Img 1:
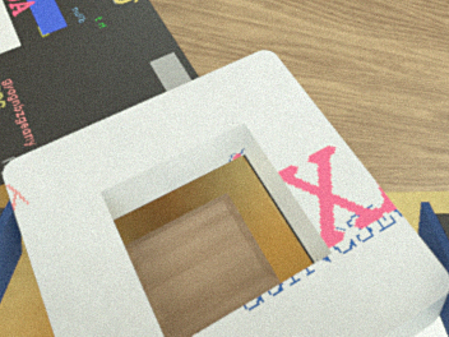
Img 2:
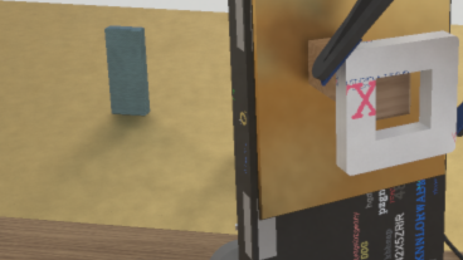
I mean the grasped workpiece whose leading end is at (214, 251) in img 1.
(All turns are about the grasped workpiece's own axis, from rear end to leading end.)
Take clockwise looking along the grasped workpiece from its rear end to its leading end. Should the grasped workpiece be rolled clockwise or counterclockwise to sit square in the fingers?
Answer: Clockwise
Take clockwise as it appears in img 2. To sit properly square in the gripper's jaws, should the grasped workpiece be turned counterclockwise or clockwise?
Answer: Clockwise
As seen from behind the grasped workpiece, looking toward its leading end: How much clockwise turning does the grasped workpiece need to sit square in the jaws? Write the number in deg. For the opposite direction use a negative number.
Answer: 28.8
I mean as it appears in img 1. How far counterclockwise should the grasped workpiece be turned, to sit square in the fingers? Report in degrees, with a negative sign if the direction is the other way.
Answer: -28.8
